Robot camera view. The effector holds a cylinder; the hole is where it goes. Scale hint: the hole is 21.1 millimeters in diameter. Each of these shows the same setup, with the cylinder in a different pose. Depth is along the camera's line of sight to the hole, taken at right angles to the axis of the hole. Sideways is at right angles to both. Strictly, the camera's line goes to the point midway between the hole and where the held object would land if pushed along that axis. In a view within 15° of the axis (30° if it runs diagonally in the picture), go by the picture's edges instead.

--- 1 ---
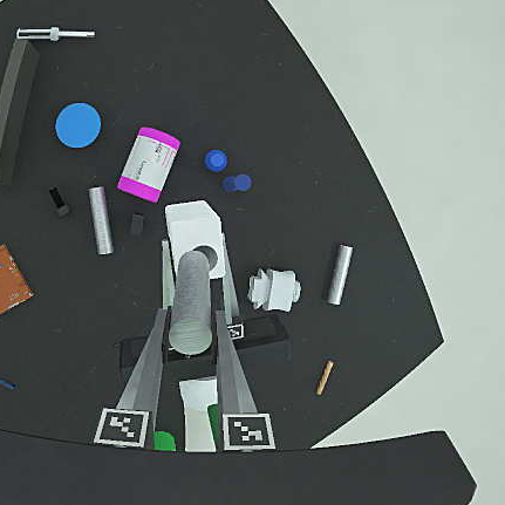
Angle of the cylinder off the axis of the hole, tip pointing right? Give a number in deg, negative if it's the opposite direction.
9.1
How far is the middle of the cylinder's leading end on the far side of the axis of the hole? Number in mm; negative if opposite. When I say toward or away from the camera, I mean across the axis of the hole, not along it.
-4
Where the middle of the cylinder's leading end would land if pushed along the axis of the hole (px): [191, 258]
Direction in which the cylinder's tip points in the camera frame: [0.03, -0.34, 0.94]

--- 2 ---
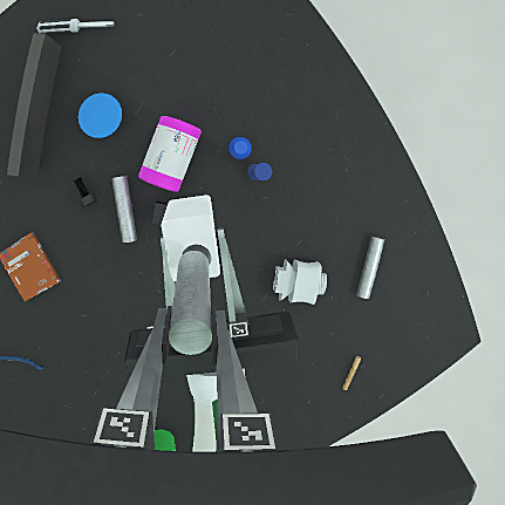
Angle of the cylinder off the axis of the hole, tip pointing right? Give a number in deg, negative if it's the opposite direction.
0.0
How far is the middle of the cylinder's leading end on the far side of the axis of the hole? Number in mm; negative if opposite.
1
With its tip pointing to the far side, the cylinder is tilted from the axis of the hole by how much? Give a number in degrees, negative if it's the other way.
0.0
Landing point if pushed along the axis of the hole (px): [193, 259]
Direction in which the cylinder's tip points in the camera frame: [0.03, -0.34, 0.94]

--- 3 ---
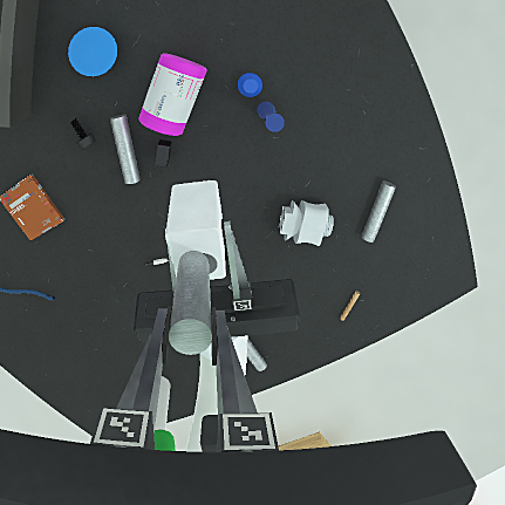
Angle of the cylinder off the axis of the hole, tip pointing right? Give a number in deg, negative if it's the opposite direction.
-0.2
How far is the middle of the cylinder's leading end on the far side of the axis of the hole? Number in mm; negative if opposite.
-3
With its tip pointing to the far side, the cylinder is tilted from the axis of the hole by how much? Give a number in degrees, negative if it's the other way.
20.2
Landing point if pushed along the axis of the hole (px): [193, 260]
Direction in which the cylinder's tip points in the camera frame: [0.03, -0.34, 0.94]

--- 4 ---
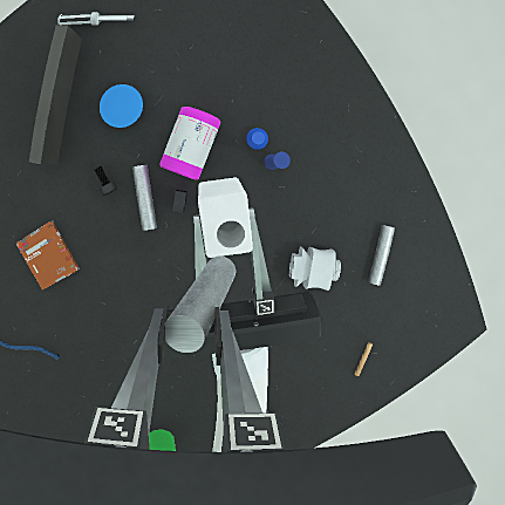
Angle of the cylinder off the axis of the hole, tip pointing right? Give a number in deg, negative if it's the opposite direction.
13.7
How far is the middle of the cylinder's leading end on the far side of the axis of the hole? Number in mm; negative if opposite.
14
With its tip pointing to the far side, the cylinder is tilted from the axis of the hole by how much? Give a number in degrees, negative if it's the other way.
5.7
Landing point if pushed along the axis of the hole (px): [218, 254]
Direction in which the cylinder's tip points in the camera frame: [0.28, -0.28, 0.92]

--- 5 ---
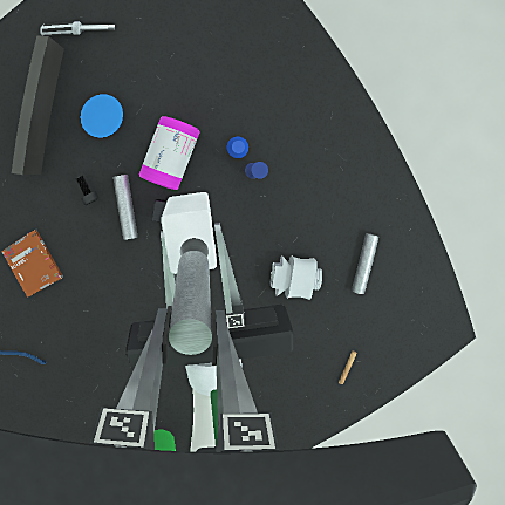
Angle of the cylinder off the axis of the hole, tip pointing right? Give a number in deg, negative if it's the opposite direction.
0.0
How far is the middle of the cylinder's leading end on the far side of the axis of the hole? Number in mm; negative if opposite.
0
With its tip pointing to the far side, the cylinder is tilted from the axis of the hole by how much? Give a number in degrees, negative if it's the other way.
0.0
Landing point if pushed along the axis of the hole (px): [194, 251]
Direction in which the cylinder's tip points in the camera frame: [0.03, -0.34, 0.94]

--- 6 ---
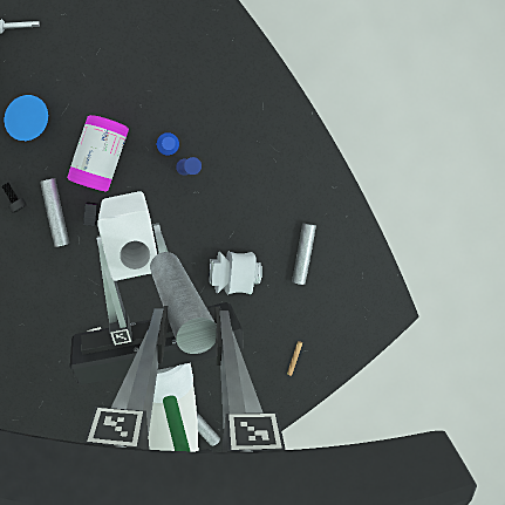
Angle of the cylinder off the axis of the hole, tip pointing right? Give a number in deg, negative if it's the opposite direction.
-3.4
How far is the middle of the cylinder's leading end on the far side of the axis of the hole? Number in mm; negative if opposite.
8
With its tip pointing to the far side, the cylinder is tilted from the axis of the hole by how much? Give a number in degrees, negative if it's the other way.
0.0
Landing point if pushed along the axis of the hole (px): [163, 260]
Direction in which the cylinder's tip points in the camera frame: [-0.23, -0.32, 0.92]

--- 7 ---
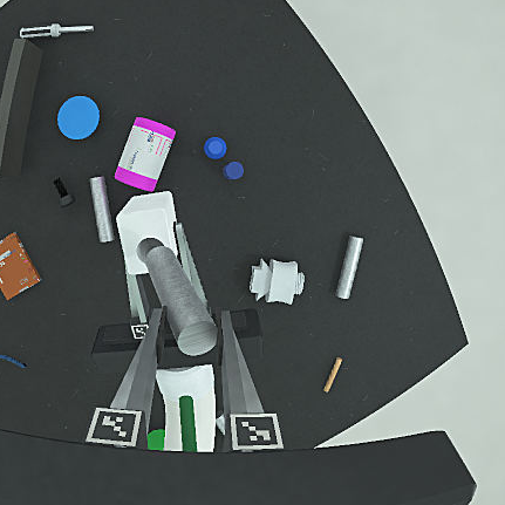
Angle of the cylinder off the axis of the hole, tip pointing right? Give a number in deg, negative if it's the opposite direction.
-18.1
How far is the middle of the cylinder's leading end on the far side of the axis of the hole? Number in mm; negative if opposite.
-3
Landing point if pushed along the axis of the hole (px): [162, 251]
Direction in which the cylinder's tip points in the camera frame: [-0.27, -0.39, 0.88]

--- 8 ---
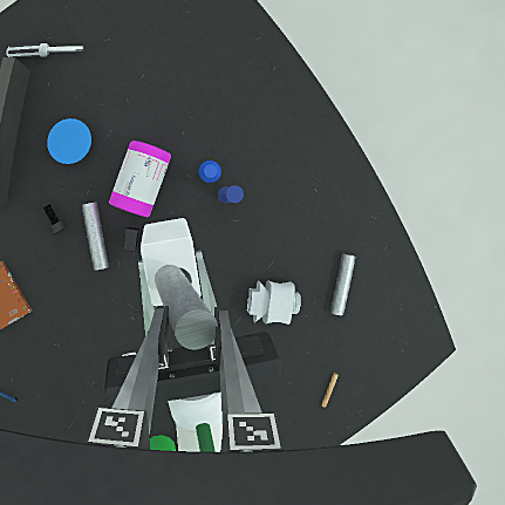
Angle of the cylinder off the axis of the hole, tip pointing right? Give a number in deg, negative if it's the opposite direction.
-7.5
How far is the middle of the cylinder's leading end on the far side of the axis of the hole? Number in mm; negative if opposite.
-3
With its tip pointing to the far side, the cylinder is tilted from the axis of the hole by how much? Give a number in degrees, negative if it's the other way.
4.6
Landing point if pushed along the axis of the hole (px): [169, 278]
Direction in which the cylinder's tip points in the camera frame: [-0.20, -0.18, 0.96]
